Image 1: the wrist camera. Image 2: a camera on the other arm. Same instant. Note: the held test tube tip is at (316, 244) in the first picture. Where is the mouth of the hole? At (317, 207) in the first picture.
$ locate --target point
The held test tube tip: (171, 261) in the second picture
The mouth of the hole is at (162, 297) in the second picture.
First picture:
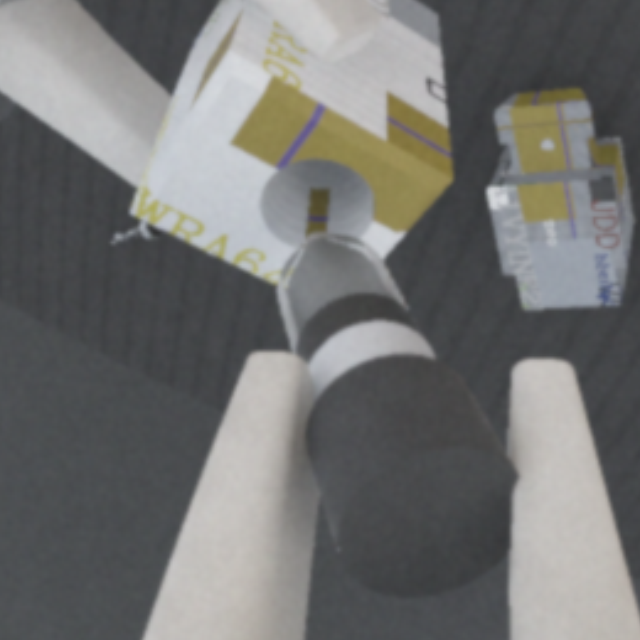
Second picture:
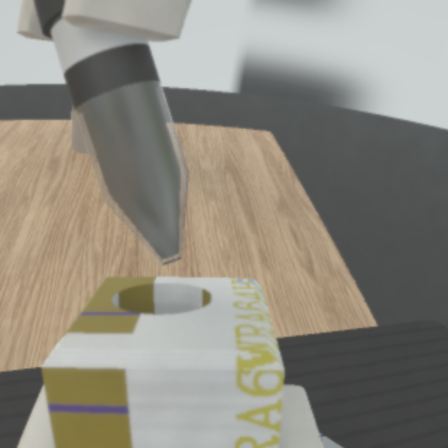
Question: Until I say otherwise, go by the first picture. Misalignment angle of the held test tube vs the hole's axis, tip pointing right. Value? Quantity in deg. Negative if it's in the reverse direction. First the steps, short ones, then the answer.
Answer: Tip at (316, 244)
50 mm back along its center line: (434, 525)
If it were straight, that would be at (302, 633)
The difference has a component of 122.7 px right
At about 12.66 px/mm, that's 122.7 / 12.66 = 9.7 mm
Its rear end leans asin(9.7 / 50) = 11° that way, so its tip points left
Answer: -11

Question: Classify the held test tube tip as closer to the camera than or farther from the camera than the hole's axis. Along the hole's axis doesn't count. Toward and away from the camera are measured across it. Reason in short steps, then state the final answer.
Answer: The first picture: tip at (316, 244), hole at (317, 207)
The second picture: tip at (171, 261), hole at (162, 297)
Let g be the gap along the axis, d the offset away from the first picture's camera, and s the offset to the right in the first picture
s ≈ 0.3 mm
In the first picture it looks 4.4 mm out along the axis: 0.61 g + 0.79 d = 4.4
In the second picture it looks 5.1 mm out along the axis: 0.95 g + 0.11 d + 0.29 s = 5.1
Solving: g = 5.1 mm, d = 1.6 mm
Answer: Farther

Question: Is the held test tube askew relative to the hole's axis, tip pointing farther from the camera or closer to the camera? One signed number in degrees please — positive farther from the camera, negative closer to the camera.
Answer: 16
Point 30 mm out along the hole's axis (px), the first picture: (303, 393)
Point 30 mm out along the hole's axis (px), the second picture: (165, 83)
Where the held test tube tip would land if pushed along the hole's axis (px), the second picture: (172, 295)
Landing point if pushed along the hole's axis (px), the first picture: (318, 218)
